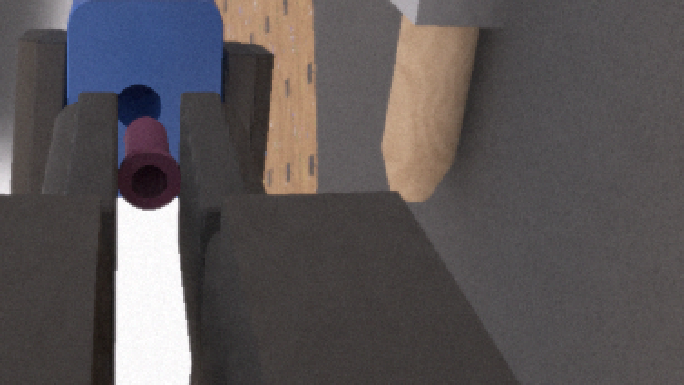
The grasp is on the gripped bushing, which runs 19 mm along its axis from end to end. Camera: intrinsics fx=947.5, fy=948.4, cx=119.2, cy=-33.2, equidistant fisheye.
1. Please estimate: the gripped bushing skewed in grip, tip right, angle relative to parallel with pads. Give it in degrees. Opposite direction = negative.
0
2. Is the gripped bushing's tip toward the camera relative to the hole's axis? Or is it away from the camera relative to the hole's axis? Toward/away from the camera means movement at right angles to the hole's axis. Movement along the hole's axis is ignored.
away
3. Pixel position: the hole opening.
(138, 107)
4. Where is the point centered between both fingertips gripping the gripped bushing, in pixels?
(148, 169)
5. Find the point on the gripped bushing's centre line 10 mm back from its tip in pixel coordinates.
(147, 159)
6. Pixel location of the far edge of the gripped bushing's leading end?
(146, 156)
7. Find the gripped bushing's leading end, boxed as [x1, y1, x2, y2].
[124, 117, 167, 156]
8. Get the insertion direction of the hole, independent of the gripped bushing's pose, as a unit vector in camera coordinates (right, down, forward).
[0.00, -0.18, 0.98]
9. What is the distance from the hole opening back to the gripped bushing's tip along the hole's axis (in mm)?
12.7 mm
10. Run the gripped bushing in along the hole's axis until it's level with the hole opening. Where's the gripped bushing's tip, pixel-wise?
(144, 112)
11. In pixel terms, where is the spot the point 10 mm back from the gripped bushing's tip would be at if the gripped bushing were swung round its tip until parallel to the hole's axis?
(147, 159)
